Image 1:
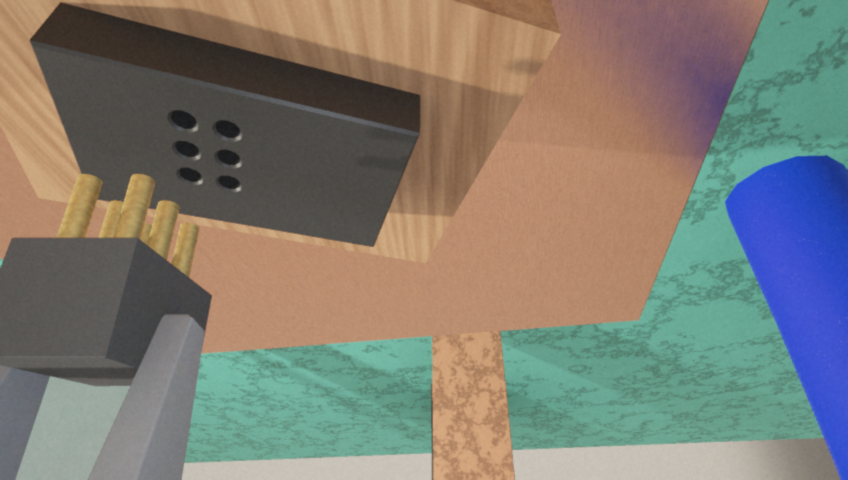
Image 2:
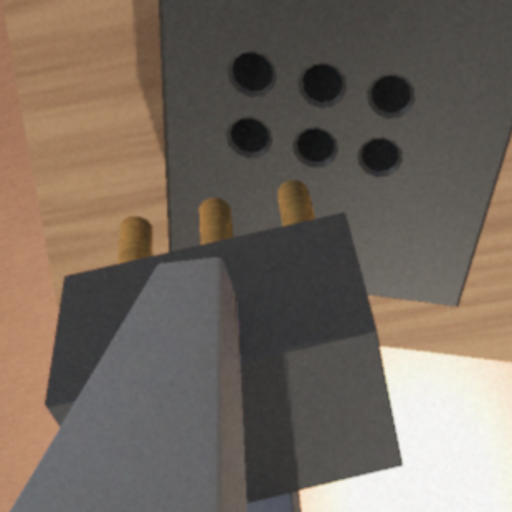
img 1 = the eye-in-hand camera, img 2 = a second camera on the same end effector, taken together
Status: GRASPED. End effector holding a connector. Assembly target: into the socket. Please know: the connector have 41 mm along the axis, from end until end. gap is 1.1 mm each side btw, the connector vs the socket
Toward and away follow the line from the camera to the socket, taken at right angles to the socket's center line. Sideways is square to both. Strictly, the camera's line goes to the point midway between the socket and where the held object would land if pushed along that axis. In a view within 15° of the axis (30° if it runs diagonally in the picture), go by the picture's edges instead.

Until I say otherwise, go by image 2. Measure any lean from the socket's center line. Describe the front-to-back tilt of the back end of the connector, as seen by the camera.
Leaning toward the camera
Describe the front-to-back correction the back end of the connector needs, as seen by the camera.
Leaning away from the camera
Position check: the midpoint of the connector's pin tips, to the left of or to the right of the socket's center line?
left
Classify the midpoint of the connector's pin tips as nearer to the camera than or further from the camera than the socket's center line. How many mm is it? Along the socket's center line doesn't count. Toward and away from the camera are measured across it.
8 mm further
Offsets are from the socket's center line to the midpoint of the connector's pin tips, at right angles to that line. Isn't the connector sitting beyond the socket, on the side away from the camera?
Yes
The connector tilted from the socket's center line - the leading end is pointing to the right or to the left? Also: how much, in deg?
10° left
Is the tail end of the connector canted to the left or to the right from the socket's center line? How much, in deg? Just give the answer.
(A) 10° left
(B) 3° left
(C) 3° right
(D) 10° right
D
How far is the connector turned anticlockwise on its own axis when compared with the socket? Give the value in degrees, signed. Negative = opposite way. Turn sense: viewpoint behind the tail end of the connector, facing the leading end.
17
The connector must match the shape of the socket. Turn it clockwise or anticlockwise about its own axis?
clockwise
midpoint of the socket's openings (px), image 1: (207, 155)
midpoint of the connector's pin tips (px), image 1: (144, 205)
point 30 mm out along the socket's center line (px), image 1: (179, 233)
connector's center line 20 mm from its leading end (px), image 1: (124, 281)
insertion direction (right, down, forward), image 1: [0.00, -0.82, 0.58]
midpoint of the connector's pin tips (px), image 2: (226, 243)
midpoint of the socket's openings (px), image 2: (318, 117)
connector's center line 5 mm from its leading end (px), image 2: (228, 263)
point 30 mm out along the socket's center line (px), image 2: (307, 216)
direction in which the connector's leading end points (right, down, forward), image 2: [-0.18, -0.71, 0.68]
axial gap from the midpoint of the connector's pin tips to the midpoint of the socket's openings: 31 mm
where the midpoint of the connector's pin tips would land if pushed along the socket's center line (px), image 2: (249, 140)
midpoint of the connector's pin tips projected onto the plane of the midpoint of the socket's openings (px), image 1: (180, 121)
